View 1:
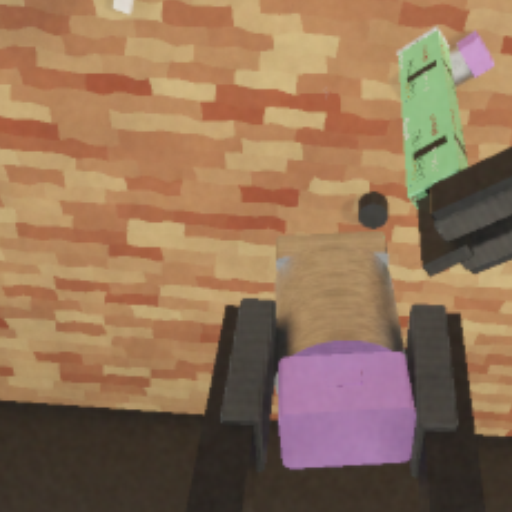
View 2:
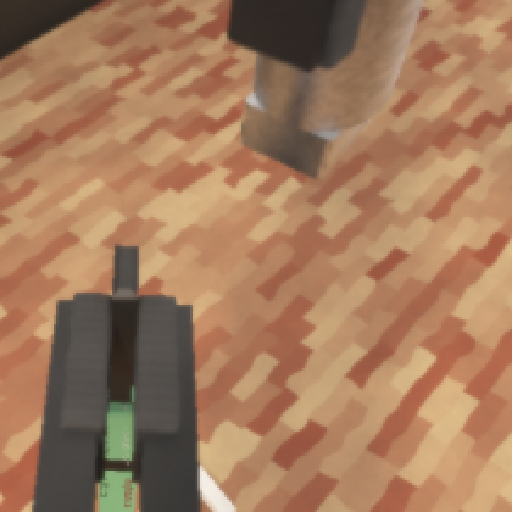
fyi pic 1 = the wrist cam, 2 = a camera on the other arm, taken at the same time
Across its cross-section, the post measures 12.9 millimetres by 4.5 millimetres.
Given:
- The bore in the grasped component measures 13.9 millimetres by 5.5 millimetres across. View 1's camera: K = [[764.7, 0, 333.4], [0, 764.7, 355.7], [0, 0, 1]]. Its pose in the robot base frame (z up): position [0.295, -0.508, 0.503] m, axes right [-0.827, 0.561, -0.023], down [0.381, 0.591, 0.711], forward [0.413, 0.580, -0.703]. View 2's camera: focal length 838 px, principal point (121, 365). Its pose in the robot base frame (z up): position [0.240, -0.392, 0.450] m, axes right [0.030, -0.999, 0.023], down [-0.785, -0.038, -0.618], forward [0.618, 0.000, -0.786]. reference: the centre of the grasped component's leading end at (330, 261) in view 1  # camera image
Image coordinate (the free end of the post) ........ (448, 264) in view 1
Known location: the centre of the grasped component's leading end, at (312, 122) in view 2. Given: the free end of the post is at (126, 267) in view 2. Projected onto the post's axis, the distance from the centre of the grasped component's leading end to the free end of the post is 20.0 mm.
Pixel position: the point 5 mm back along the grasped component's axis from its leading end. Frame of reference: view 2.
(319, 97)
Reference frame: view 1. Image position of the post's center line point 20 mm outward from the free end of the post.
(454, 316)
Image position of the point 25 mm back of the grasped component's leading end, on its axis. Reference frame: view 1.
(337, 334)
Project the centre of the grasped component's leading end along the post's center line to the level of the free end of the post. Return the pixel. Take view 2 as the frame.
(290, 214)
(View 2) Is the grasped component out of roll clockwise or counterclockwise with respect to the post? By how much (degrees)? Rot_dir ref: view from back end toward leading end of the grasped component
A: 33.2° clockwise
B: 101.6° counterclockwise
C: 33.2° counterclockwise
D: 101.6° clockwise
A
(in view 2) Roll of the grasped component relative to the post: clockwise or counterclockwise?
Clockwise
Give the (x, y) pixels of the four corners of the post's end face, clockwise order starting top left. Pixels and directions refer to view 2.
(120, 245), (133, 246), (131, 289), (118, 289)
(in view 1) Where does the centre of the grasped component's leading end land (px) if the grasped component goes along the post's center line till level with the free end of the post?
(333, 209)
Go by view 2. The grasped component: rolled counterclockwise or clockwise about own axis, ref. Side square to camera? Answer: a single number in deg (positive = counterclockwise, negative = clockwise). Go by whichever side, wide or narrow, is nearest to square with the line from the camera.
-18.5
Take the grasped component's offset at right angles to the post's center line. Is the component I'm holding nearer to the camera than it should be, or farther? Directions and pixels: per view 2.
It's farther than it should be.
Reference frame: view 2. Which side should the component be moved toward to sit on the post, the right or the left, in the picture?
left
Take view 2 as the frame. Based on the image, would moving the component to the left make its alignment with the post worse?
No
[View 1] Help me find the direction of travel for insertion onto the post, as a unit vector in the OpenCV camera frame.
[0.03, -0.71, 0.70]
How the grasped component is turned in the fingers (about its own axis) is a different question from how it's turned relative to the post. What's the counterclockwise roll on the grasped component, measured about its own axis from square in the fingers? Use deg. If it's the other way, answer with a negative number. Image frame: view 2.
2.0
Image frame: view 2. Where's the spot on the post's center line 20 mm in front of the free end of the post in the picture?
(129, 174)
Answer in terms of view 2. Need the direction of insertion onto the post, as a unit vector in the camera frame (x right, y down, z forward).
[-0.02, 0.63, 0.78]
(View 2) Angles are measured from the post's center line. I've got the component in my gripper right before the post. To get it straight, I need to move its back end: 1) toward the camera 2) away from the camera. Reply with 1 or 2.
2
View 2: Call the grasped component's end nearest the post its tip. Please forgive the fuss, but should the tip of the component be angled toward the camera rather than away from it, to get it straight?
Yes
